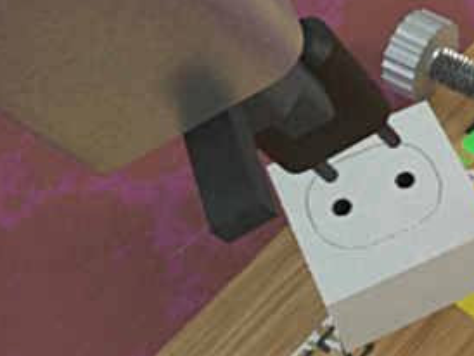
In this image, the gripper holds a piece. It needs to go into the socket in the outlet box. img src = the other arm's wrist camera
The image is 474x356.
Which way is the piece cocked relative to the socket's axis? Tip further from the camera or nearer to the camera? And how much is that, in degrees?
further, 3 degrees

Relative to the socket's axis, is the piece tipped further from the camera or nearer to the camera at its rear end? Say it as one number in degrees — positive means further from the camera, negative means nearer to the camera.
-3

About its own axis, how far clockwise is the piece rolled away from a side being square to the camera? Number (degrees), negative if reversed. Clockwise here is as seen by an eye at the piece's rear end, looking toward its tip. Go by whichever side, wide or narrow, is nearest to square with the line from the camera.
20

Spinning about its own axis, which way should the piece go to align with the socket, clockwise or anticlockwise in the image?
It should go anticlockwise.

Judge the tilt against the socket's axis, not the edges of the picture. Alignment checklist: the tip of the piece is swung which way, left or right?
right
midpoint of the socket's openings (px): (373, 193)
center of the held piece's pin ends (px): (363, 159)
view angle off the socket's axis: 32 degrees
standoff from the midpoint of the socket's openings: 17.7 mm
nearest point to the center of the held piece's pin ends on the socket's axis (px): (364, 159)
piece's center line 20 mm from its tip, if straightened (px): (351, 116)
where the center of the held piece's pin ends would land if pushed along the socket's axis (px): (372, 193)
